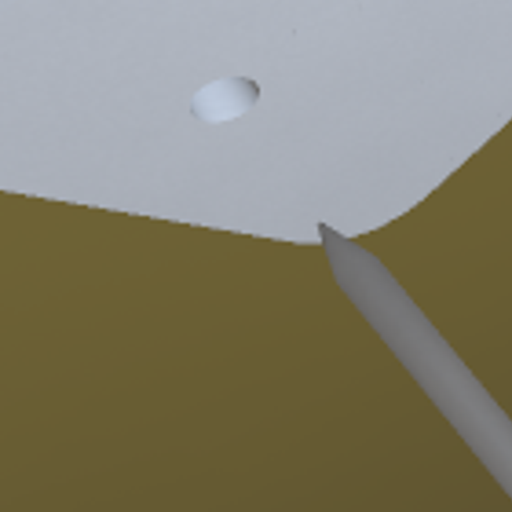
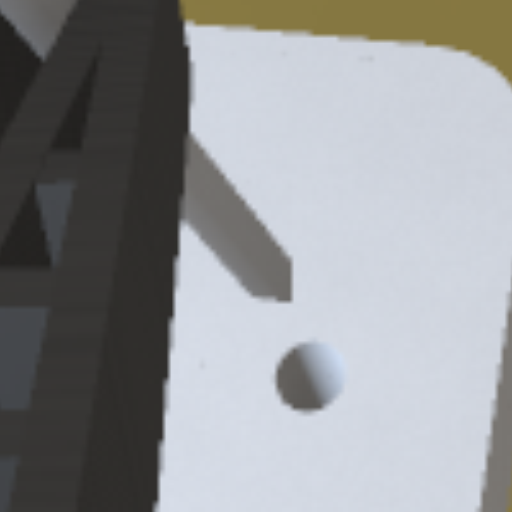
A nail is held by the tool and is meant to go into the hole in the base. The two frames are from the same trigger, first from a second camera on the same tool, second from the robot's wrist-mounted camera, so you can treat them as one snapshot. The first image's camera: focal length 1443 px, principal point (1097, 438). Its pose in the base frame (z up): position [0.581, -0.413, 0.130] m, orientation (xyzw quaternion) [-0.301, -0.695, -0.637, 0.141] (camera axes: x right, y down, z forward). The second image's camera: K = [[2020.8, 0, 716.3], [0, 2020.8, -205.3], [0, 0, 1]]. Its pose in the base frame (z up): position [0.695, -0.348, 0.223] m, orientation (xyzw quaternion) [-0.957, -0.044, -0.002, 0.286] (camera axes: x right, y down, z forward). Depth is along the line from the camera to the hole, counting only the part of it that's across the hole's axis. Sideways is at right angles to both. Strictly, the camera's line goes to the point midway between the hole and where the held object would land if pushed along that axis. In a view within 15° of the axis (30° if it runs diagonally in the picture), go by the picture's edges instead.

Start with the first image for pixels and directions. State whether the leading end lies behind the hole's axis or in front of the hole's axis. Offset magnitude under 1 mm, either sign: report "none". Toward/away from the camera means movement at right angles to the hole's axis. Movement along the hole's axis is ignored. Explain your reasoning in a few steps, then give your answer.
The first image: leading end at (319, 224), hole at (225, 99)
The second image: leading end at (288, 298), hole at (310, 376)
Let g be the gap along the axis, d the offset away from the first image's camera, and s the offset to the right in the first image
s ≈ 1.2 mm
In the first image it looks 14.1 mm out along the axis: 0.82 g + 0.58 d = 14.1
In the second image it looks 1.0 mm across the axis (right is positive): 0.91 d - 0.41 s = 1.0
Solving: g = 16.0 mm, d = 1.6 mm
Answer: behind
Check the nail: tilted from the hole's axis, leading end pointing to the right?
no
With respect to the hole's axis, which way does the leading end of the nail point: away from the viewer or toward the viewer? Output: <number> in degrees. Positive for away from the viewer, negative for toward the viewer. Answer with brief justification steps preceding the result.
Leading end at (319, 224)
30 mm back along its center line: (492, 436)
If it were straight, that would be at (471, 460)
The difference has a component of 9.2 px toward the viewer
At about 3.7 px/mm, that's 9.2 / 3.7 = 2.5 mm
Its rear end leans asin(2.5 / 30) = 5° that way, so its leading end points away from the viewer
Answer: 5
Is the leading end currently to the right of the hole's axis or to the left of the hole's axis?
right
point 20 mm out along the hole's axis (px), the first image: (322, 252)
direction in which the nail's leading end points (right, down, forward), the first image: [-0.67, -0.72, 0.19]
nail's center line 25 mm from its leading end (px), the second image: (202, 195)
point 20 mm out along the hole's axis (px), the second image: (279, 306)
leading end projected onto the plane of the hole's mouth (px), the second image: (313, 355)
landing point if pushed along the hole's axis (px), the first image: (242, 103)
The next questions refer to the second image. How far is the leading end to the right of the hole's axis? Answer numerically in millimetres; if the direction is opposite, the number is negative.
1.0
